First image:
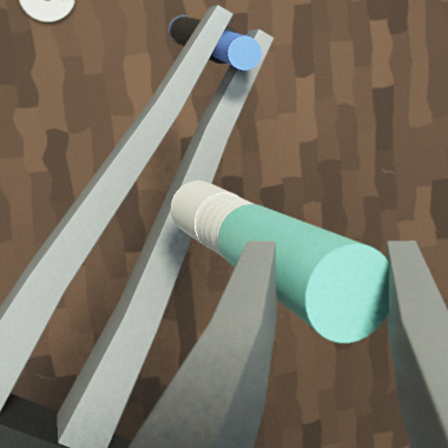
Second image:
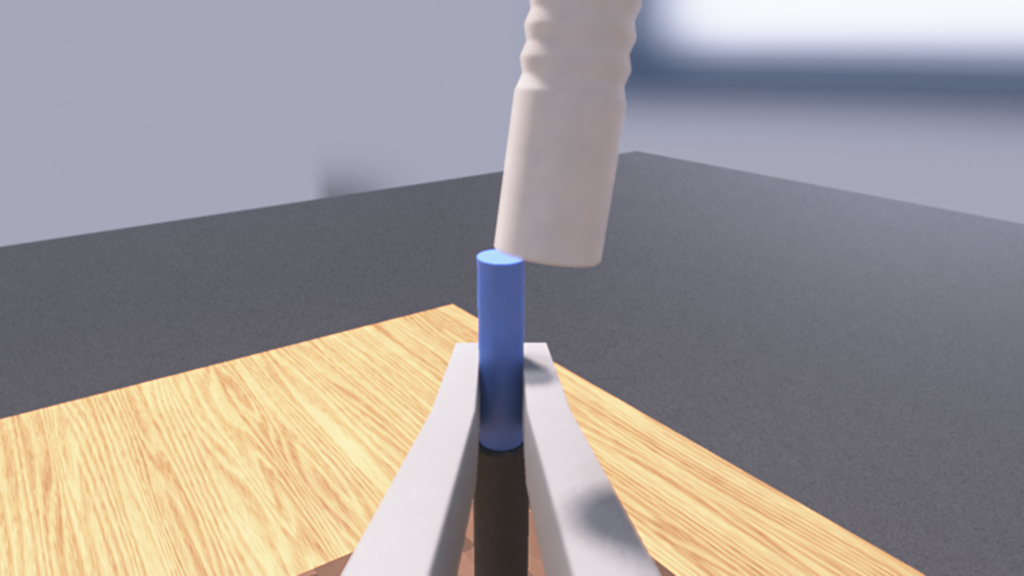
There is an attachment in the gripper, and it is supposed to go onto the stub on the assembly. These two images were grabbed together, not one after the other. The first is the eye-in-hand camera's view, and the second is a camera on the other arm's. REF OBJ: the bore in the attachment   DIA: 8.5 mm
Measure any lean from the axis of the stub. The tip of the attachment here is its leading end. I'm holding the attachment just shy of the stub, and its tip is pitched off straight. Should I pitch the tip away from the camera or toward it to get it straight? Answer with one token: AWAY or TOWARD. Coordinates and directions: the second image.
AWAY

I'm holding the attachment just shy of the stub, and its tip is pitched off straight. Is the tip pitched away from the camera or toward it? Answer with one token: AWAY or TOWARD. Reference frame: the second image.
TOWARD

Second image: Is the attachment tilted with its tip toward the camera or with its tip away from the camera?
It's tilted 8.0° with its tip toward the camera.

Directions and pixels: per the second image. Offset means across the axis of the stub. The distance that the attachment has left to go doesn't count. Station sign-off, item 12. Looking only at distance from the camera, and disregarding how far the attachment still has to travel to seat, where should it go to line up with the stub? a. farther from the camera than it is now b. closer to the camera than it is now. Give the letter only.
a

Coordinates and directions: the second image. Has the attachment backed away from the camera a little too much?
No

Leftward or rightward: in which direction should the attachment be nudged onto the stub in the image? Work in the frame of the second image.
Leftward

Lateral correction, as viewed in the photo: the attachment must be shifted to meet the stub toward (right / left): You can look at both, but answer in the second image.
Left

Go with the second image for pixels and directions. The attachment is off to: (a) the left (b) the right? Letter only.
b

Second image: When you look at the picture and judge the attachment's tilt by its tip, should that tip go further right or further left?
The tip should go further right.
